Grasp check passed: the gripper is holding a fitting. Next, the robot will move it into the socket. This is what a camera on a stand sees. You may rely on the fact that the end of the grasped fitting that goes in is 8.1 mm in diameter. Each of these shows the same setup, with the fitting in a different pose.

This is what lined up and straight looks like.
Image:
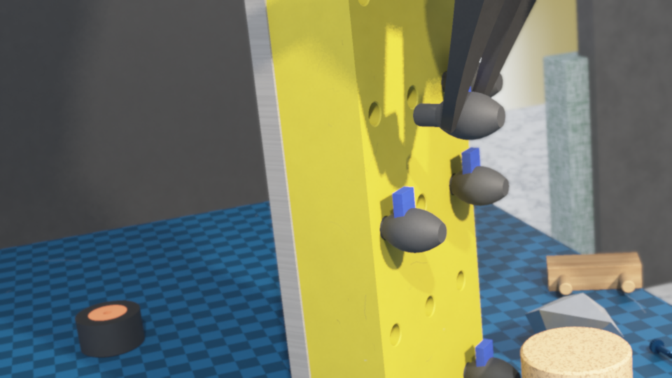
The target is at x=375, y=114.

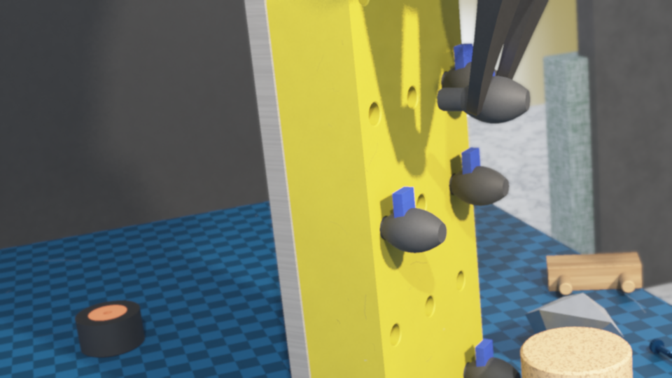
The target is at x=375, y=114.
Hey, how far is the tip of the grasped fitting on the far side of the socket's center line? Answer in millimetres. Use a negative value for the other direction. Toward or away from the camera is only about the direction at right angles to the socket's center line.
8
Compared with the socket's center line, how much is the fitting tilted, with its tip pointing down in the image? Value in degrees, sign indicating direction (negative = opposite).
0.1
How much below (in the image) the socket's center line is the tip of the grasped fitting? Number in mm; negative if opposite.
-6

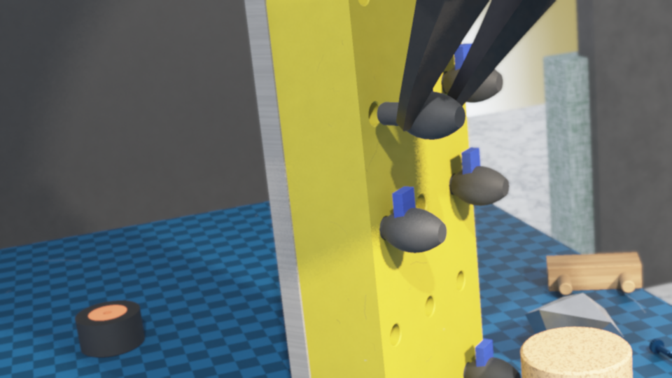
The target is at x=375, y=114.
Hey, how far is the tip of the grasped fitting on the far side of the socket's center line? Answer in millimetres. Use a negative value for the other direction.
-5
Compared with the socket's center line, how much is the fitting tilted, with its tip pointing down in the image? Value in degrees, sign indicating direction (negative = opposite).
-1.2
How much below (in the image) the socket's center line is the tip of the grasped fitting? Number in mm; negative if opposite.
0

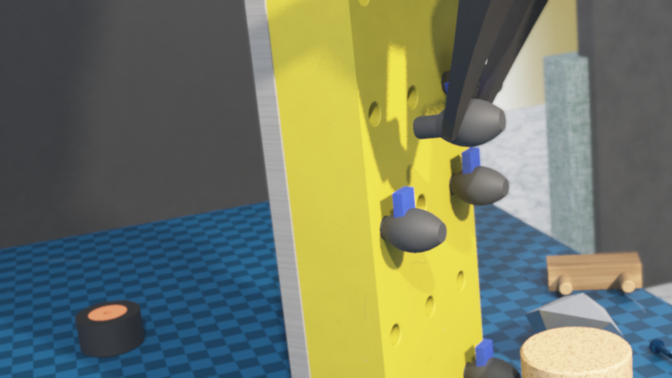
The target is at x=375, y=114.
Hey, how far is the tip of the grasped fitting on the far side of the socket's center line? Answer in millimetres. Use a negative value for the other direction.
0
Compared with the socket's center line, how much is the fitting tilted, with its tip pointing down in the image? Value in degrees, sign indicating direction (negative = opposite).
6.6
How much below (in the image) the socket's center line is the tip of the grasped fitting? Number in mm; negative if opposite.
5

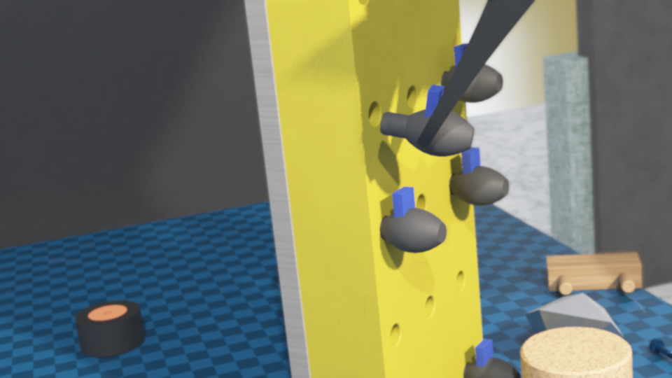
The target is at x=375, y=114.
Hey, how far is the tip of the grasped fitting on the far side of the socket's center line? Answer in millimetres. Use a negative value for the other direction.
-10
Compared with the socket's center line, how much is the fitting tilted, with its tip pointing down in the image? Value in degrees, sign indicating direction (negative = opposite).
-8.3
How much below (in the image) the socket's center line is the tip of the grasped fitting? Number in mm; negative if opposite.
3
